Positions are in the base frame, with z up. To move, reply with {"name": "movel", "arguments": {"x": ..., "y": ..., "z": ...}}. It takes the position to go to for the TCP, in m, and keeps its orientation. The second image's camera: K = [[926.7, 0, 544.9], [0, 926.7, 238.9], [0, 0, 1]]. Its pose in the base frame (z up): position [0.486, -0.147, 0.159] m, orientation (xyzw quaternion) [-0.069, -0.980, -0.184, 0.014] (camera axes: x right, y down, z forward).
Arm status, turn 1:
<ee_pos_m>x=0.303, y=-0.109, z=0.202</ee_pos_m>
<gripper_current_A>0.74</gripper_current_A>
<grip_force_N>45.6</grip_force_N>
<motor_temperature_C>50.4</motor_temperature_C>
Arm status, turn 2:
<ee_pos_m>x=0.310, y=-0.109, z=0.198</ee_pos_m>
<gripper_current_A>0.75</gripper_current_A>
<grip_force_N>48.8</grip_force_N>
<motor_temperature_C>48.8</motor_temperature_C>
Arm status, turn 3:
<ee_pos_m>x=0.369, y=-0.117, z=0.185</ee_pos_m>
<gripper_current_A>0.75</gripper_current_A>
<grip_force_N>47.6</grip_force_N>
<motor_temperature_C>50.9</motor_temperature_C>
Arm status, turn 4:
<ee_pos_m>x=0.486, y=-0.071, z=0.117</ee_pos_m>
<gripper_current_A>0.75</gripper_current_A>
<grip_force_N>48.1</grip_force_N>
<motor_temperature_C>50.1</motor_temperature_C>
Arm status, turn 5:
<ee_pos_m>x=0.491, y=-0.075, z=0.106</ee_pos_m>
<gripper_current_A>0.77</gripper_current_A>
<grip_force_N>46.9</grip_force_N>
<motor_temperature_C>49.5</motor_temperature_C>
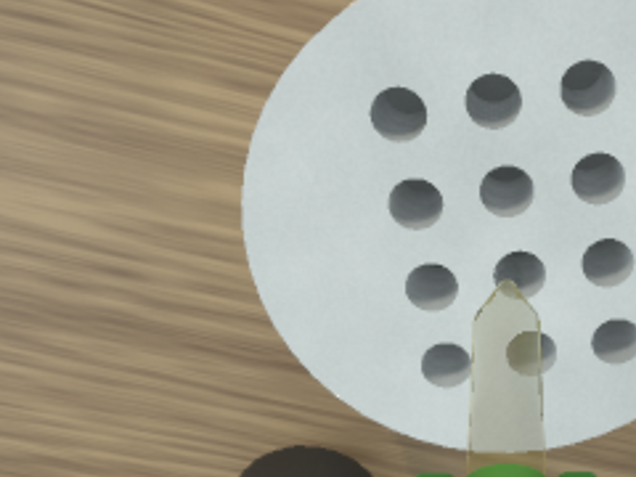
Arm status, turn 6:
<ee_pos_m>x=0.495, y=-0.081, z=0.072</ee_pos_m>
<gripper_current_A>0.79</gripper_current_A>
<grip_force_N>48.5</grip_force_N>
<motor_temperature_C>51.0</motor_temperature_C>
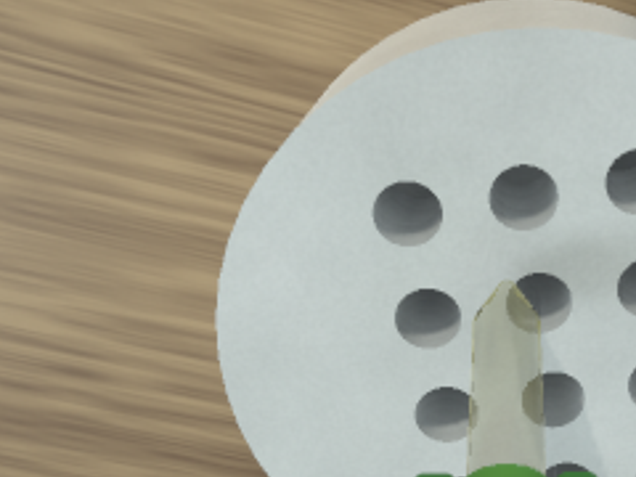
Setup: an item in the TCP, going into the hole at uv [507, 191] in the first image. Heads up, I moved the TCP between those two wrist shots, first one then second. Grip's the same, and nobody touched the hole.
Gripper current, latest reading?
0.79 A

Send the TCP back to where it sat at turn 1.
{"name": "movel", "arguments": {"x": 0.303, "y": -0.109, "z": 0.202}}

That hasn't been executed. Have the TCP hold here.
{"name": "movel", "arguments": {"x": 0.495, "y": -0.081, "z": 0.072}}
